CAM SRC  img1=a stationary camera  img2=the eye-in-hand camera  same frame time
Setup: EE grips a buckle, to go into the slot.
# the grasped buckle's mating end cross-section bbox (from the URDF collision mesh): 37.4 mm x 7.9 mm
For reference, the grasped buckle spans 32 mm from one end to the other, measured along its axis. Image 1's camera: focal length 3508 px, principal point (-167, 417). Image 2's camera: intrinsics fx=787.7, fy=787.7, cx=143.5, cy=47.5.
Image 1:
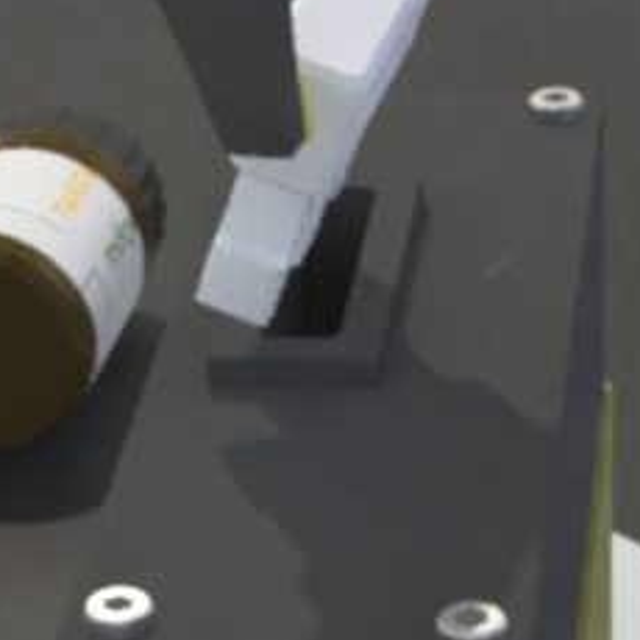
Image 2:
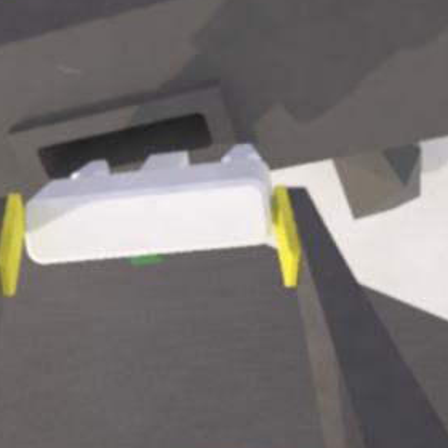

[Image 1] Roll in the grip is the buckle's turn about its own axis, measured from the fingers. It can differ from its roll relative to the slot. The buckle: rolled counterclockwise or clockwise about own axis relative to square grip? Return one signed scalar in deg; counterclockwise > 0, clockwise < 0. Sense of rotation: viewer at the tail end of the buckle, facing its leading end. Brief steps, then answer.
Across its leading end, its midline runs from (236, 226) to (304, 254)
Square in the fingers, that would run from (238, 224) to (303, 256)
So it's rolled about 7° counterclockwise
Answer: 7

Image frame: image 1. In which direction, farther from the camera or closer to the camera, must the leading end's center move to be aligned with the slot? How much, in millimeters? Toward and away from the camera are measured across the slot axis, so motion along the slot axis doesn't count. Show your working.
Image 1: leading end at (270, 240), slot at (319, 259)
Image 2: leading end at (171, 171), slot at (122, 147)
Let g be the gap along the axis, d the offset away from image 1's camera, and s the offset to the right in image 1
s ≈ -5.2 mm
In image 1 it looks 2.3 mm out along the axis: 0.9 g + 0.44 d = 2.3
In image 2 it looks 10.9 mm across the axis (right is positive): -0.74 d - 0.67 s = 10.9
Solving: g = 7.5 mm, d = -10.0 mm
Answer: 10.0 mm farther

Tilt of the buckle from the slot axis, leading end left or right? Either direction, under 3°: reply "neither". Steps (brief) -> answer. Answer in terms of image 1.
Leading end at (270, 240)
20 mm back along its center line: (327, 85)
If it were straight, that would be at (262, 69)
The difference has a component of 63.7 px right
At about 9.62 px/mm, that's 63.7 / 9.62 = 6.6 mm
Its tail end leans asin(6.6 / 20) = 19° that way, so its leading end points left
Answer: Left

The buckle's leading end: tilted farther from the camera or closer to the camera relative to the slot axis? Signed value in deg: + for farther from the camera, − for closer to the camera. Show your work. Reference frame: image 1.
If it were straight, the buckle would be seen about 65° from end-on
It's seen about 59° from end-on
Its tail end leans 65 - 59 = 6° closer to the camera, so its leading end points farther from the camera
Answer: 6

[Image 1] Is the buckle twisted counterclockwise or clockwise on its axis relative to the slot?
Clockwise

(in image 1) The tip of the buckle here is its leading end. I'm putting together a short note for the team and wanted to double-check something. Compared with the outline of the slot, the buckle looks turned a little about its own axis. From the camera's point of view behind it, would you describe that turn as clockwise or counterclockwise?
Clockwise
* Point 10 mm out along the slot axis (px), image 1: (316, 177)
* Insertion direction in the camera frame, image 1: [0.10, 0.88, 0.47]
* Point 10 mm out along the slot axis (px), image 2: (114, 175)
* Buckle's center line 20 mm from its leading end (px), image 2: (155, 201)
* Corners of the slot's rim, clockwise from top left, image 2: (34, 148), (202, 110), (215, 146), (49, 180)
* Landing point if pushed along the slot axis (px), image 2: (175, 151)
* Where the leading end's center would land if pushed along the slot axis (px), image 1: (273, 302)
